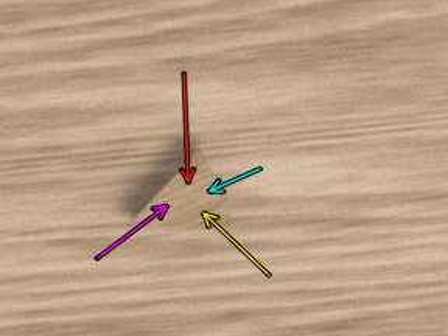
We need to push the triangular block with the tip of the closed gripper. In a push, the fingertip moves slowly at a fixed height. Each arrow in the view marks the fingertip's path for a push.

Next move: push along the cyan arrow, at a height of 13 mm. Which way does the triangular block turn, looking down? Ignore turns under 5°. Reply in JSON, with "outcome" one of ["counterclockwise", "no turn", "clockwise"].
{"outcome": "no turn"}
